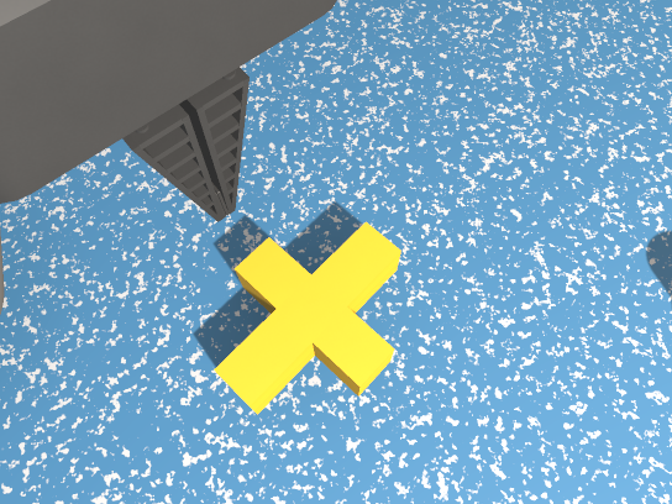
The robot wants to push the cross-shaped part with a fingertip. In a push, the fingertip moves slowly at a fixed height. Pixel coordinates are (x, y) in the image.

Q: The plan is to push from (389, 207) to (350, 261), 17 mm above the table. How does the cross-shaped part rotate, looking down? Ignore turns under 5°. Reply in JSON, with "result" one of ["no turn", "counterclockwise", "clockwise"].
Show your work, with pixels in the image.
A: In the image, it goes mostly down.
The center of mass is at (313, 315).
The push's line passes through the center of mass.
Pushing down, through the center of mass, slides it with almost no turn.
Answer: {"result": "no turn"}
